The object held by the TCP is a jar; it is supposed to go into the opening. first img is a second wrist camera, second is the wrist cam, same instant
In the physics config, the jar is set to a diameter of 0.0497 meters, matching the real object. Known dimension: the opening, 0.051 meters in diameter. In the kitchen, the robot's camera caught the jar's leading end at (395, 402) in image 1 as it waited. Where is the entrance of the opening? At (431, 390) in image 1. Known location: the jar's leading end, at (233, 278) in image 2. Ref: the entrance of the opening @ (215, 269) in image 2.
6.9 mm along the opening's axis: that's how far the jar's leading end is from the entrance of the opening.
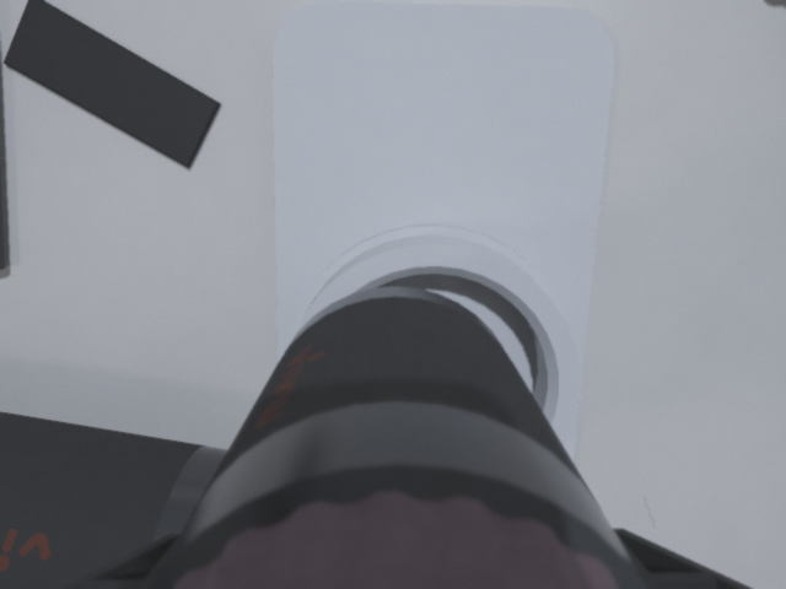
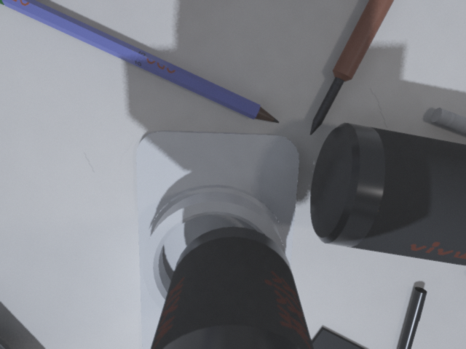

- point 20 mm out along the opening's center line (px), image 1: (436, 432)
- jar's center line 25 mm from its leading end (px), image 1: (396, 461)
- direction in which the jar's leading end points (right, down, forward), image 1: [-0.01, -0.20, 0.98]
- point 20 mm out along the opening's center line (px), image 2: (213, 296)
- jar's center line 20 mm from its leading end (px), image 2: (232, 308)
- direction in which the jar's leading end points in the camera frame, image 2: [0.00, -0.27, 0.96]
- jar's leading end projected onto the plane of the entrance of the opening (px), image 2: (232, 269)
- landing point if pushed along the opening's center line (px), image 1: (396, 389)

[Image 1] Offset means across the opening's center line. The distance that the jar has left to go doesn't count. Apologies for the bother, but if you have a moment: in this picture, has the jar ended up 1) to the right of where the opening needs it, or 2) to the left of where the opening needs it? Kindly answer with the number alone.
2

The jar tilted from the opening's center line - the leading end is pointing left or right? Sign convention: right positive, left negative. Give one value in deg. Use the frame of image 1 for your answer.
-1.5

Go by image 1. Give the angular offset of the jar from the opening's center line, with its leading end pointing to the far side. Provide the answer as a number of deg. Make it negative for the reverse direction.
1.3

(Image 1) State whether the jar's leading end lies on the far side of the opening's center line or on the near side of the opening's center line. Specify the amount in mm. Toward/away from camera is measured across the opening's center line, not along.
0 mm

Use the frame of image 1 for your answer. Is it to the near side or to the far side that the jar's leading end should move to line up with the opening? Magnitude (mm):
0 mm
